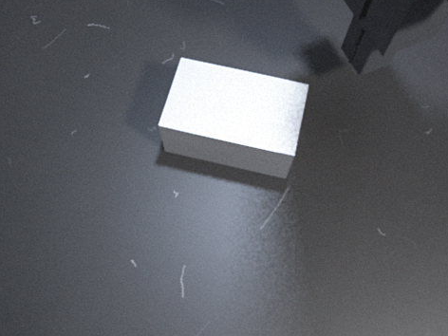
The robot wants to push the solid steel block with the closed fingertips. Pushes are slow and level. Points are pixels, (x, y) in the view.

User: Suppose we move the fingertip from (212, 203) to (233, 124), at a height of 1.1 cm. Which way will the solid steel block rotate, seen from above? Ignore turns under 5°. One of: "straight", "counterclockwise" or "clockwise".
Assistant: straight
